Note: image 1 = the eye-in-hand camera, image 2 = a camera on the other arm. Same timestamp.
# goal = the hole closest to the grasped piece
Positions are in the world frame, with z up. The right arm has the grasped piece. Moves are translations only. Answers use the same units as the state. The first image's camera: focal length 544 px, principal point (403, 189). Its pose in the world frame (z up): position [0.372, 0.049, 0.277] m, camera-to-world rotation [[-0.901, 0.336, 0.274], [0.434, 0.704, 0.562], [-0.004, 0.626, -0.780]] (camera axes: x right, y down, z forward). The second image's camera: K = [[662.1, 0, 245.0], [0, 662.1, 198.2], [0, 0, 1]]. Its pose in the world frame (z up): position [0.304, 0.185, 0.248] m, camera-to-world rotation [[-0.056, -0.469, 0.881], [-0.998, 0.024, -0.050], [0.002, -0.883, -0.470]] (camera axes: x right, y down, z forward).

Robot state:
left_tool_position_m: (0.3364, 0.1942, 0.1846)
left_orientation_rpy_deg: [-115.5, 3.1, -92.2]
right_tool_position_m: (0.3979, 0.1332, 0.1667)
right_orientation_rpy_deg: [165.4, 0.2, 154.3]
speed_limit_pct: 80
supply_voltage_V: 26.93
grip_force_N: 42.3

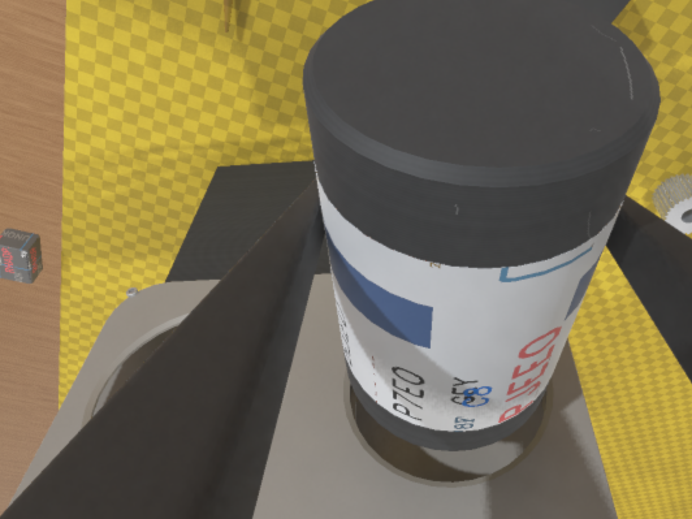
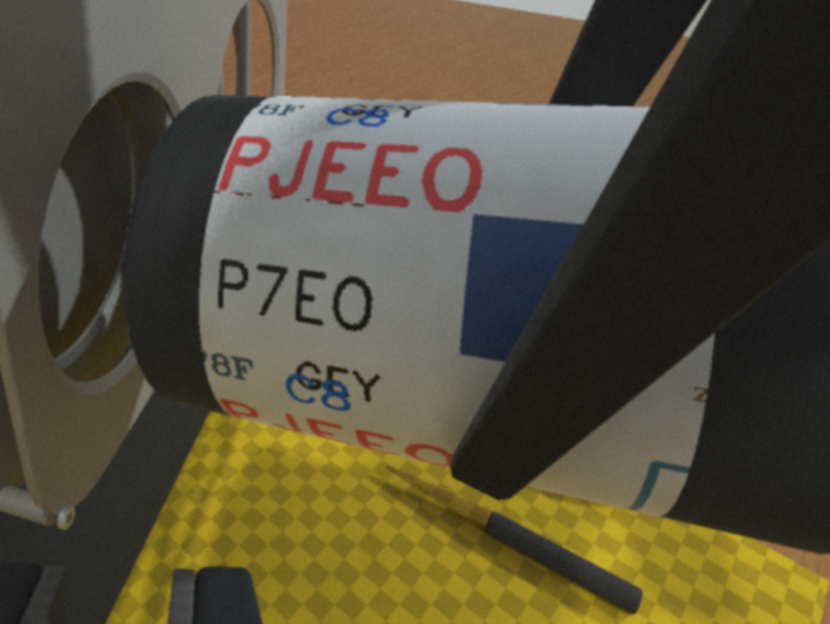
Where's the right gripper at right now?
(0.3979, 0.1332, 0.1667)
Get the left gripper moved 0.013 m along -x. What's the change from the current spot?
(-0.0130, 0.0000, 0.0000)
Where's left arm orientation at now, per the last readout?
[-115.5, 3.1, -92.2]
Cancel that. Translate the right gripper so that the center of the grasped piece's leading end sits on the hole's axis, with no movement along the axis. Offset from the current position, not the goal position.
(0.0005, -0.0002, 0.0000)
